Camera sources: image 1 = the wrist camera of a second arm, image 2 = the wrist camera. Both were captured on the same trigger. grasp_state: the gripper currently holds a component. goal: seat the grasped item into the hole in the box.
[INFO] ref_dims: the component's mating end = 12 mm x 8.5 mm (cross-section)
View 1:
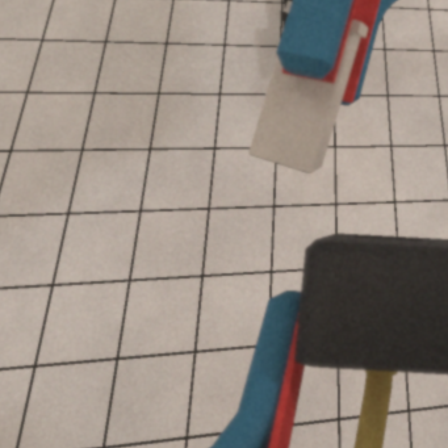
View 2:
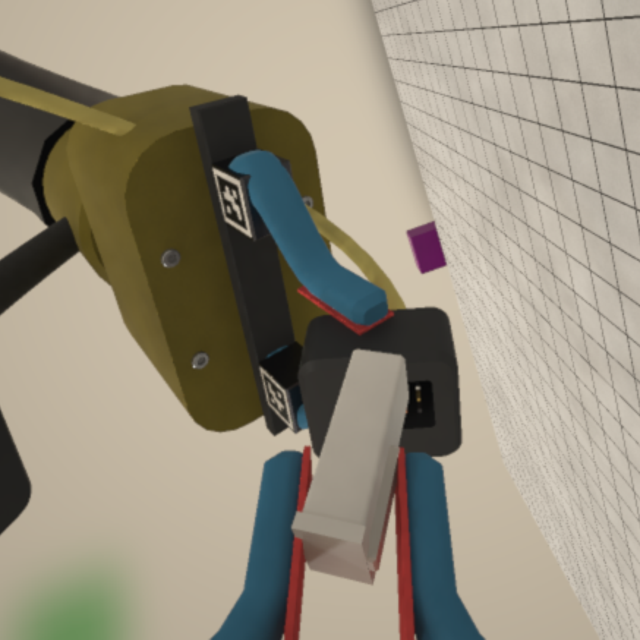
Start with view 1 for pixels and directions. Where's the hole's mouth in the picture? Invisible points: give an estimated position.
[389, 237]
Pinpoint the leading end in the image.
[286, 161]
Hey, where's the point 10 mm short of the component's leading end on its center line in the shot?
[301, 108]
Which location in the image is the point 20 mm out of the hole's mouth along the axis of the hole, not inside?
[395, 129]
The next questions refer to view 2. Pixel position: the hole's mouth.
[411, 405]
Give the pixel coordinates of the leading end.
[382, 373]
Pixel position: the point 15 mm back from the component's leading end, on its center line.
[359, 460]
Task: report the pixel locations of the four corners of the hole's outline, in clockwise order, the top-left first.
[386, 383], [432, 379], [435, 427], [392, 430]
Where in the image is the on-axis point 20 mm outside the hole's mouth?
[417, 494]
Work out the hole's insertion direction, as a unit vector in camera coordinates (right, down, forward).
[0.01, -0.41, 0.91]
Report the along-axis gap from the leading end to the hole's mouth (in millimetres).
12
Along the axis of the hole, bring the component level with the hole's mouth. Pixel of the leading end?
[382, 327]
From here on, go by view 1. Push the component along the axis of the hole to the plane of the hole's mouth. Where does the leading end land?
[277, 232]
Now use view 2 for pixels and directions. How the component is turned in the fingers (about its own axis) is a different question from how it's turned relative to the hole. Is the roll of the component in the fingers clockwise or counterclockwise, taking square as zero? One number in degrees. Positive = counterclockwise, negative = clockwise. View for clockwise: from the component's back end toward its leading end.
8
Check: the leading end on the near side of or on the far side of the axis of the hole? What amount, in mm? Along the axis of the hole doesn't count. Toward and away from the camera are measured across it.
19 mm to the near side
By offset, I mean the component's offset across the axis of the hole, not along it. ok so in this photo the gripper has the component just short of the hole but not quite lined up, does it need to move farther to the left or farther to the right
farther to the right
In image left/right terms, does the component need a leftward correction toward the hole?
No
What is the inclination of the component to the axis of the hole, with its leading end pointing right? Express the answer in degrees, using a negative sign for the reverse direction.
14
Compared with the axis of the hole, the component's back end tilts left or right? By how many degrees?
14 degrees left
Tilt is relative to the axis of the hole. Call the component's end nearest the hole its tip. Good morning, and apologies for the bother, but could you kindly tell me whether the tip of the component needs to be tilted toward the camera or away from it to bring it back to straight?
Away
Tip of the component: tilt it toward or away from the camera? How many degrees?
Away, 15°
